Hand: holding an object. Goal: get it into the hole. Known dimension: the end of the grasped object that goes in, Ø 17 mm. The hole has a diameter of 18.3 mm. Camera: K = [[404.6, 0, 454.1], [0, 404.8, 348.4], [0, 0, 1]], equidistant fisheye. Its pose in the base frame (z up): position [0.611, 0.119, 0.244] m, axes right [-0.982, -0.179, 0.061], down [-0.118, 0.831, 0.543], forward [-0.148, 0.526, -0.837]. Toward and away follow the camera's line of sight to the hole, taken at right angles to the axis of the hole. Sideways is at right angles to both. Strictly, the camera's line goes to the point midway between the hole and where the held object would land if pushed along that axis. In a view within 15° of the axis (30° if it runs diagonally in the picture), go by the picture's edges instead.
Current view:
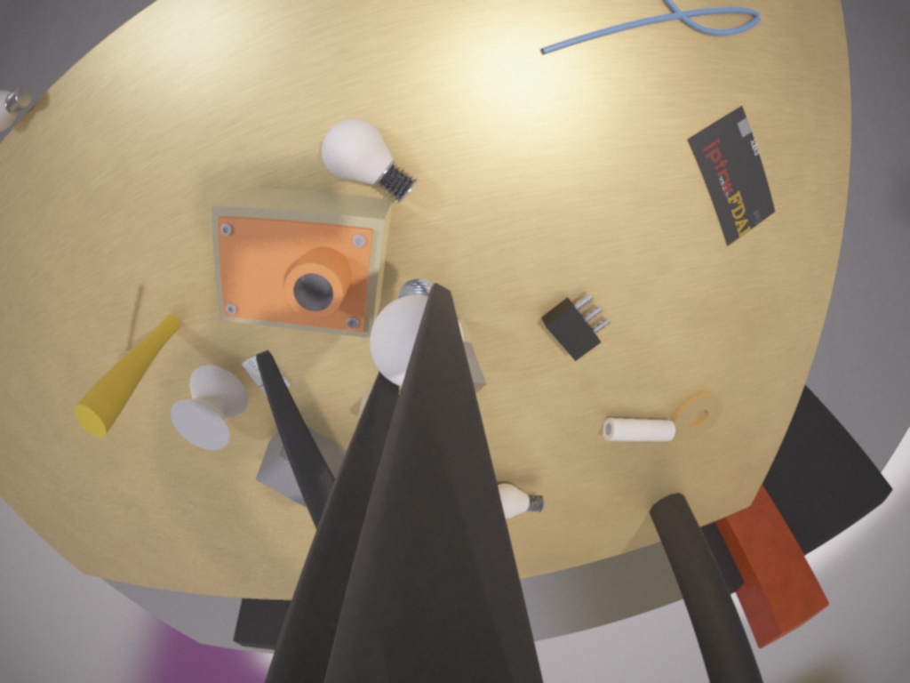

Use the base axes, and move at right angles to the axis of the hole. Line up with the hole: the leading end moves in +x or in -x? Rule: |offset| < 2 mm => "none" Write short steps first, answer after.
Move right ≈ -43.6 mm, along [-0.98, 0.20, 0.00]
Move away from the camera ≈ 13.8 mm, along [0.20, 0.98, 0.00]
x: -43.6 × -0.98 + 13.8 × 0.2 = 45.5 mm
Answer: +x

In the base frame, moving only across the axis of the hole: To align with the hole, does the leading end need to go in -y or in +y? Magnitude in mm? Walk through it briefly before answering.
Move right ≈ -43.6 mm, along [-0.98, 0.20, 0.00]
Move away from the camera ≈ 13.8 mm, along [0.20, 0.98, 0.00]
y: -43.6 × 0.2 + 13.8 × 0.98 = 4.8 mm
Answer: +y, 4.8 mm

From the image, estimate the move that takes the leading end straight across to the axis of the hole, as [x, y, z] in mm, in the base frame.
[45.5, 5.0, 0.0]

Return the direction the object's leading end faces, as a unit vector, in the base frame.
[0.00, 0.00, -1.00]

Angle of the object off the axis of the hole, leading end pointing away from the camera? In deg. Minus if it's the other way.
0

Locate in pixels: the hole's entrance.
(313, 292)

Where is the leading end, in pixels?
(418, 295)

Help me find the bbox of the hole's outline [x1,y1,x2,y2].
[293, 273, 333, 311]

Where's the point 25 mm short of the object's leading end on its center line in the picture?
(417, 325)

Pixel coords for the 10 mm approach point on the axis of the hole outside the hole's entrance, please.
(307, 303)

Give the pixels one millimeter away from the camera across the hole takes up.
2.1

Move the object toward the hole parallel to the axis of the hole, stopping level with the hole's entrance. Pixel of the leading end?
(418, 294)
